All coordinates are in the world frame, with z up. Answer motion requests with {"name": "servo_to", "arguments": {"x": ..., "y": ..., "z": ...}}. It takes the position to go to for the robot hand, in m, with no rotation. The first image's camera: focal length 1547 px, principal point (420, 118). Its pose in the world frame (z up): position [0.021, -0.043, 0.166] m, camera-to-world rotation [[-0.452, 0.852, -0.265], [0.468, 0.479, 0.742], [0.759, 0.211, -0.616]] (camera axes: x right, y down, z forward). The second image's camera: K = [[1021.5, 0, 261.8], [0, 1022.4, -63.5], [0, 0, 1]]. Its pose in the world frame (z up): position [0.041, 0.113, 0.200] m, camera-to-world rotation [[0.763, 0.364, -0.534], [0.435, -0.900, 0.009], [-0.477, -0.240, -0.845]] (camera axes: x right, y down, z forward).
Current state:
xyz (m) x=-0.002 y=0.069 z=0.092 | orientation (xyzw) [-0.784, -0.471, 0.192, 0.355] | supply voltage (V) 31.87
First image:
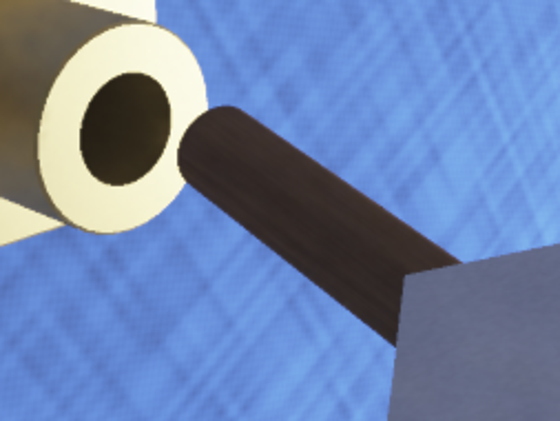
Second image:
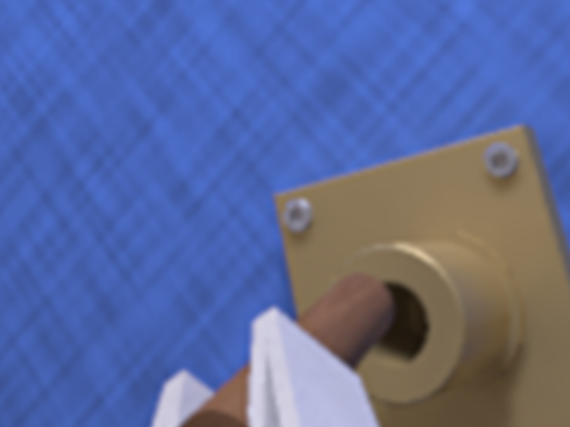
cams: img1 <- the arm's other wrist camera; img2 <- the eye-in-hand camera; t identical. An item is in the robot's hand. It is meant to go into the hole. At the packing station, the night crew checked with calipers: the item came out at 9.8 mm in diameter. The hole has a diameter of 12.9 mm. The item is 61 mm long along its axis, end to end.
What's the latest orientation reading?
[-0.784, -0.471, 0.192, 0.355]
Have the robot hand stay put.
{"name": "servo_to", "arguments": {"x": -0.002, "y": 0.069, "z": 0.092}}
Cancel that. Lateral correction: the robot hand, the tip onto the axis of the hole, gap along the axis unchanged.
{"name": "servo_to", "arguments": {"x": 0.000, "y": 0.066, "z": 0.092}}
